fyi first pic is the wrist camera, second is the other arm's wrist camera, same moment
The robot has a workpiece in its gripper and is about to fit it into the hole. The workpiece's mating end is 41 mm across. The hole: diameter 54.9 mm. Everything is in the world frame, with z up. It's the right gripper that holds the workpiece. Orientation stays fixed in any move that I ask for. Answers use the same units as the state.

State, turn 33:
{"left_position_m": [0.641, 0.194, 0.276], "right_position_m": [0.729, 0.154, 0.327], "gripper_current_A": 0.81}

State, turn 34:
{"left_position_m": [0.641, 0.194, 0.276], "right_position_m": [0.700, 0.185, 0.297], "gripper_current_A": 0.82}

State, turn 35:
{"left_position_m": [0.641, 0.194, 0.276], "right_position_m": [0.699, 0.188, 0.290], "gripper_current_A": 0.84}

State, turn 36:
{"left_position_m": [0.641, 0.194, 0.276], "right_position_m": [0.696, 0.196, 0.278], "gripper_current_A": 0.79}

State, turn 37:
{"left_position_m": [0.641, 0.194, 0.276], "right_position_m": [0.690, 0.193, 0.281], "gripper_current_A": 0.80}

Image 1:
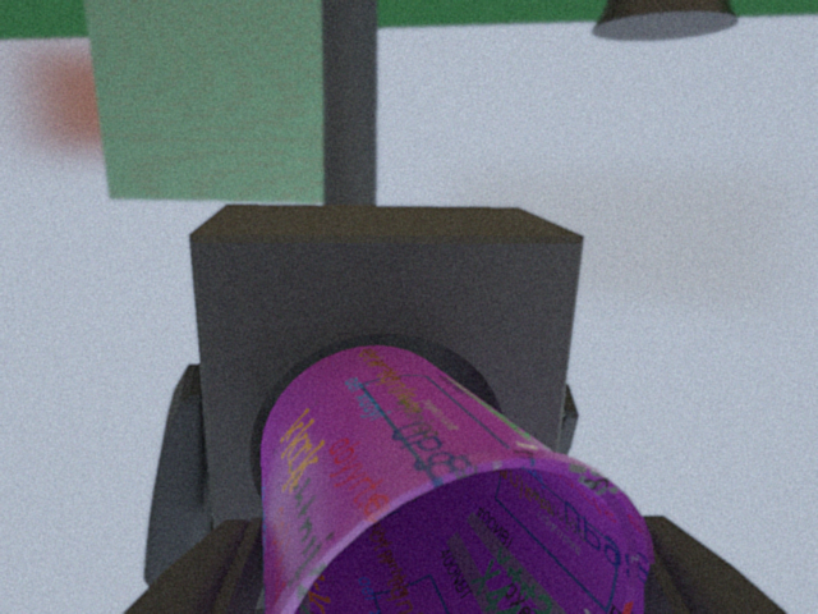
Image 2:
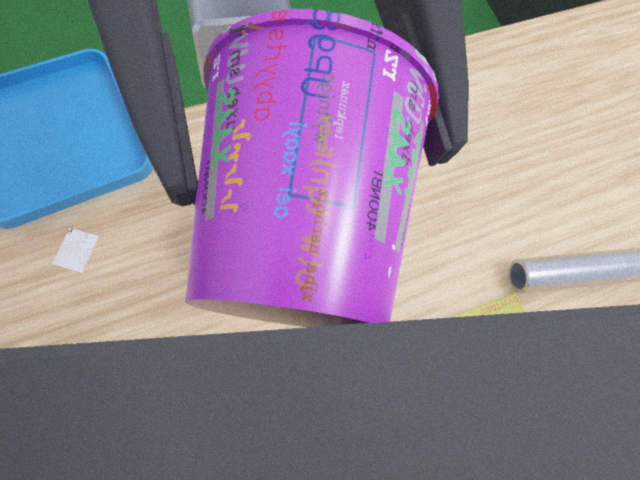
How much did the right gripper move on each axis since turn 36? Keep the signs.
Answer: [-0.006, -0.003, 0.003]
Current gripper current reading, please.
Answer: 0.80 A
